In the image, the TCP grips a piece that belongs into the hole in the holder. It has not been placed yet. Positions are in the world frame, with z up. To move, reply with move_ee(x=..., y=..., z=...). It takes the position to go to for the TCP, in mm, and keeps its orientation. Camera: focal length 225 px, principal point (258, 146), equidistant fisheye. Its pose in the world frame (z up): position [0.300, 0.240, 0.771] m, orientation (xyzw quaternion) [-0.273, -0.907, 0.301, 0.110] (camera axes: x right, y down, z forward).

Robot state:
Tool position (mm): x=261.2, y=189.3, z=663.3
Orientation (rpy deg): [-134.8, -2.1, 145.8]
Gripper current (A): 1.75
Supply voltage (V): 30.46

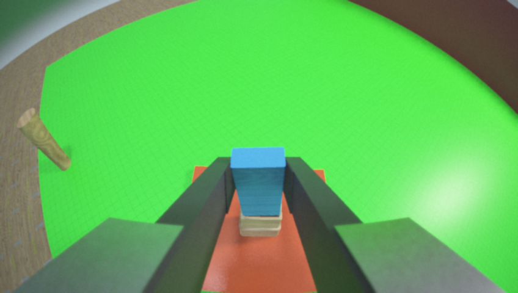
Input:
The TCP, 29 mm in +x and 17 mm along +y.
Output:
move_ee(x=290.2, y=206.3, z=663.3)
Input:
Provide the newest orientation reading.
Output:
[-134.8, -2.1, 145.8]
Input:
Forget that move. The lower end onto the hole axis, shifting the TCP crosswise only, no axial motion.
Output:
move_ee(x=258.3, y=186.3, z=663.3)
